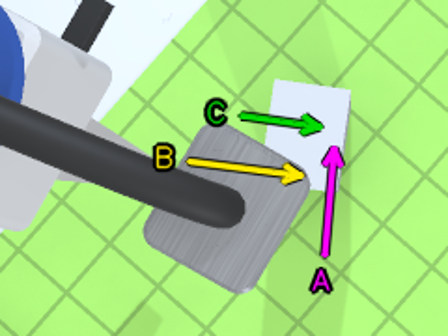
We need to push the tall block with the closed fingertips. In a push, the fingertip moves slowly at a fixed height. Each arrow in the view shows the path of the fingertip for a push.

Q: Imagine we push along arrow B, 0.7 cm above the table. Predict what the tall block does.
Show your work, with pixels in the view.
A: The push goes from (189, 161) to (300, 175).
In the view, it goes mostly right.
The center of mass is at (309, 140). Projected to the push's height, it's at (312, 144).
The push's line passes below the center of mass.
Pushing right, below the center of mass, turns it counterclockwise.
Answer: It slides, and turns counterclockwise by about 20° (seen from above).
